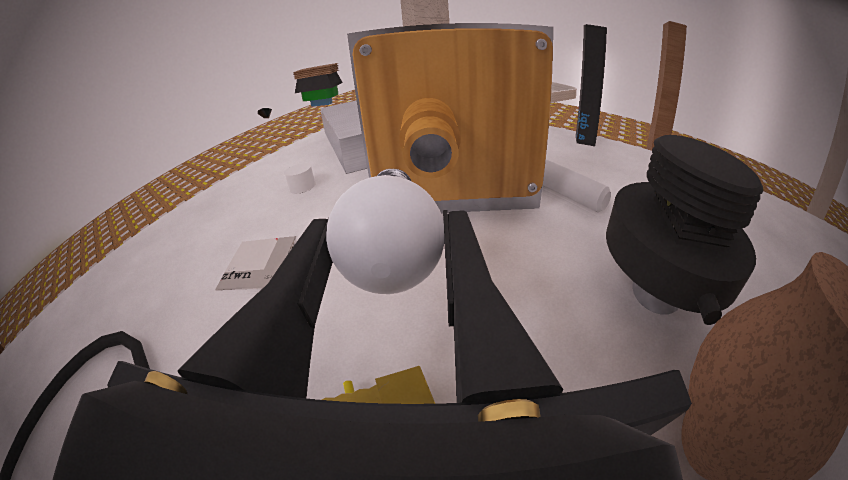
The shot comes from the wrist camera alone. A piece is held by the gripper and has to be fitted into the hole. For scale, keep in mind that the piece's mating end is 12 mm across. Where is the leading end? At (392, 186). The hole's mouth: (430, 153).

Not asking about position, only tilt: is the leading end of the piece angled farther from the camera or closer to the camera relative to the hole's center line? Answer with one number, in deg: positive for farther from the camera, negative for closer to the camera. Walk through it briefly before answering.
If it were straight, the piece would be seen about 28° from end-on
It's seen about 23° from end-on
Its tail end leans 28 - 23 = 5° closer to the camera, so its leading end points farther from the camera
=> 5
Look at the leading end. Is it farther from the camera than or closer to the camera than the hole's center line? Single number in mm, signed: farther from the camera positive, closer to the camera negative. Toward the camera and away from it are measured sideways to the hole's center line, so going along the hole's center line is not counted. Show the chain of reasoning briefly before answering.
Leading end at (392, 186), hole at (430, 153)
Gap along the axis ≈ 10.5 mm
Pushed straight in, it lands at (395, 171)
Its miss has a component of 19.8 px farther from the camera
Scale that way ≈ 2.9 px/mm
Offset = 19.8 / 2.9 = 6.8 mm
=> 6.8
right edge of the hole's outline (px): (451, 155)
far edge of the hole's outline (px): (429, 172)
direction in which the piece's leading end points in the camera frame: [-0.01, -0.54, 0.84]
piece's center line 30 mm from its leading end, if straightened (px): (382, 251)
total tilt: 5°
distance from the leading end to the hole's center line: 12.8 mm
